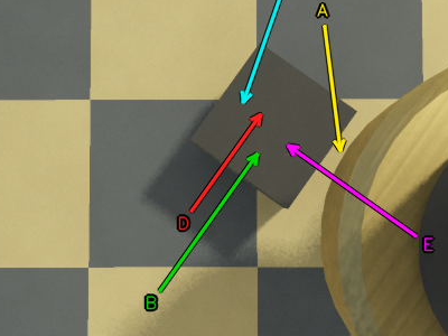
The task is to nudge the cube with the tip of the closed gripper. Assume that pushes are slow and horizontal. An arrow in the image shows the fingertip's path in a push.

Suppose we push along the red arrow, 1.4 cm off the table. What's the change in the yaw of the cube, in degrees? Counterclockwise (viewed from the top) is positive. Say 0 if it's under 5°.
-32
